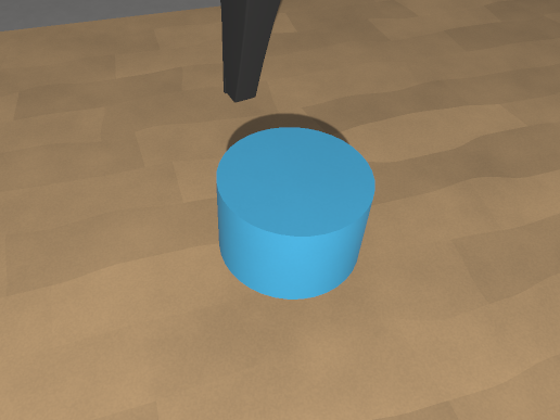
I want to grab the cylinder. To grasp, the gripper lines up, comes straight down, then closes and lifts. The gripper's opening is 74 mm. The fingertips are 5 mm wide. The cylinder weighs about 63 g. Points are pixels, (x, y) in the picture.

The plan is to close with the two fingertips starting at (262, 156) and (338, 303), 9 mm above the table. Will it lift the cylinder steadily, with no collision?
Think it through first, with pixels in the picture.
Way in: clear.
The fingers overlap it by 24 mm from their tips.
Width at the pads: 51 mm
Once gripped, the pads press on it head-on.
Weight: about 63 g
Center of mass: (291, 209), 2 mm horizontally from the middle of where it's gripped
The pads can hold that.
Answer: Yes.
